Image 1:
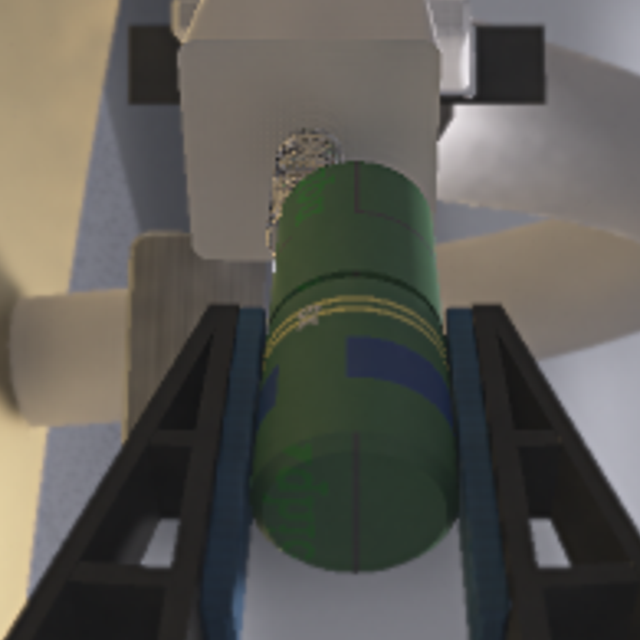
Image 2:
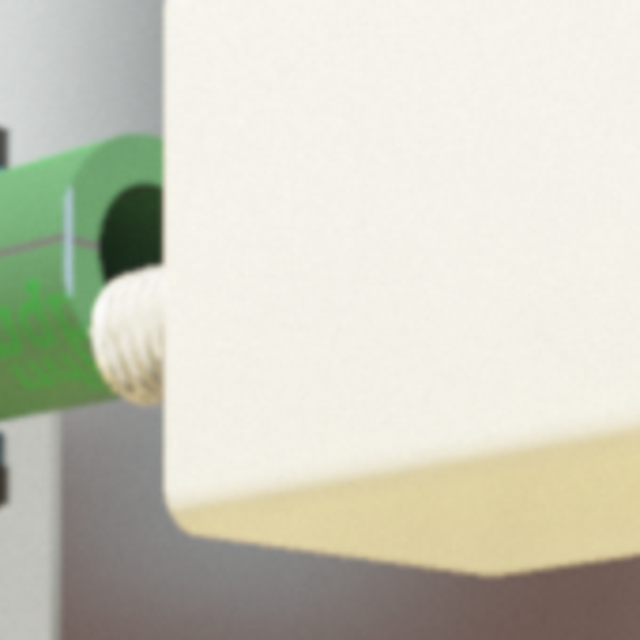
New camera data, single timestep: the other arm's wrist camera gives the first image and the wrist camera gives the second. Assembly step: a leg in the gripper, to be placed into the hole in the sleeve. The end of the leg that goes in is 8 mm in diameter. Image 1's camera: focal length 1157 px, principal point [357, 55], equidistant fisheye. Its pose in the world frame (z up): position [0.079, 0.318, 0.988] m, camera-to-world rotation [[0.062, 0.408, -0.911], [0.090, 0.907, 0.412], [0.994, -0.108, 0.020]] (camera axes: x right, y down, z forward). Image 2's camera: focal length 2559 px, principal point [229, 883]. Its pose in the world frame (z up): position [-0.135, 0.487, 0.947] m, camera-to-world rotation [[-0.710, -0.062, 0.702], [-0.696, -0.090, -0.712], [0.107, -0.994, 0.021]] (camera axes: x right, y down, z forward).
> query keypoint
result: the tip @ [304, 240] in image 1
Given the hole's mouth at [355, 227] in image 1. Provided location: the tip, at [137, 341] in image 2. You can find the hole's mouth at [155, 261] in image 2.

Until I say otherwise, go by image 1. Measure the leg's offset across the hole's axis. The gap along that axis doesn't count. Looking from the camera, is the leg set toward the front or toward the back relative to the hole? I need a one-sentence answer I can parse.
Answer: It is set toward the back.
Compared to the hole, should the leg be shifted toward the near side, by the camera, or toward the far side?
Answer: Toward the near side, 1.9 mm.
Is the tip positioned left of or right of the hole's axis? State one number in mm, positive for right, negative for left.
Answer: -5.1
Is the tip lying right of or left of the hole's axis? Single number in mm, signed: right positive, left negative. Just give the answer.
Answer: -5.1
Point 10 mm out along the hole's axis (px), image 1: [355, 177]
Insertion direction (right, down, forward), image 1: [0.00, 0.41, -0.91]
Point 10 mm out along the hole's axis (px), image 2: [273, 232]
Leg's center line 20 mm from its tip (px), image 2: [386, 288]
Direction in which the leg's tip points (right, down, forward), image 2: [-0.72, 0.00, 0.70]
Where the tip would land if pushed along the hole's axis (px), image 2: [135, 342]
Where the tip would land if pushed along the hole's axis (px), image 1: [304, 241]
